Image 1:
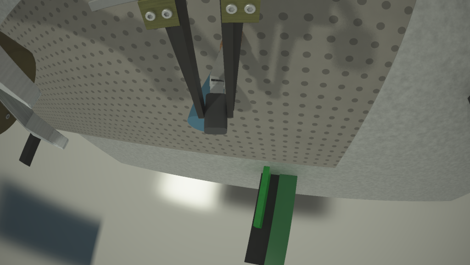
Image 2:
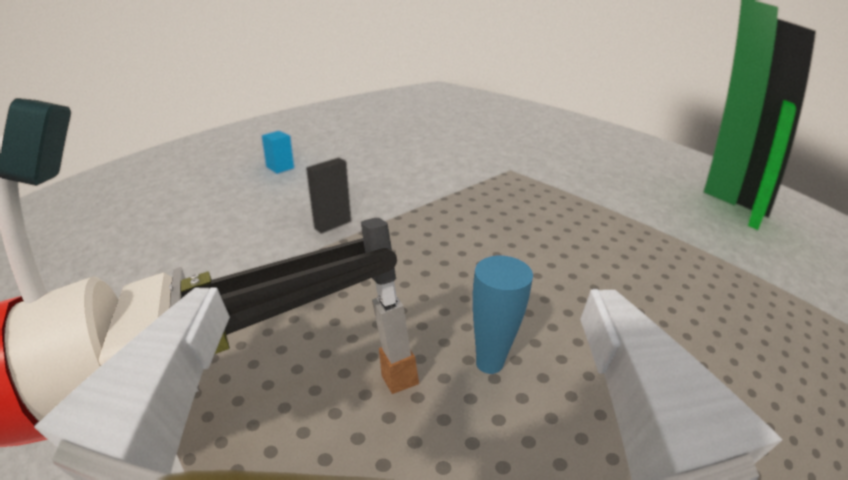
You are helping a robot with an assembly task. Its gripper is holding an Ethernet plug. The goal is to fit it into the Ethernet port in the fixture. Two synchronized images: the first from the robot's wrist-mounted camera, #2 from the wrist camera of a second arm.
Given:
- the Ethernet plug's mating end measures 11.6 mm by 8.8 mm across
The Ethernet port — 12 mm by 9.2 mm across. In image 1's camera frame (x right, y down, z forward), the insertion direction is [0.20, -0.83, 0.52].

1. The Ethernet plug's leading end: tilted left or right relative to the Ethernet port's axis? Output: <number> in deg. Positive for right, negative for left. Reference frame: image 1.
-13

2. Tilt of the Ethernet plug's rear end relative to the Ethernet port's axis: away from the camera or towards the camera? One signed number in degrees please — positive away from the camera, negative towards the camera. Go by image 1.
+1

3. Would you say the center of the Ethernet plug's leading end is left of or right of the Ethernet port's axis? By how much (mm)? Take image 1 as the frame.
0.0 mm
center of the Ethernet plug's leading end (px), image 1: [217, 83]
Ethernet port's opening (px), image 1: [217, 82]
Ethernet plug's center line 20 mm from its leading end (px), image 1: [216, 101]
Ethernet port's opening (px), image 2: [387, 302]
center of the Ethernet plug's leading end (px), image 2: [386, 300]
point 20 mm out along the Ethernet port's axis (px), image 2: [382, 276]
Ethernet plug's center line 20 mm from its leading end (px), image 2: [381, 269]
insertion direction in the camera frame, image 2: [0.08, 0.83, 0.56]
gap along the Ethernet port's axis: 1.5 mm
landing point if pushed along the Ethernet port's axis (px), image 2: [387, 302]
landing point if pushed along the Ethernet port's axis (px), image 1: [217, 82]
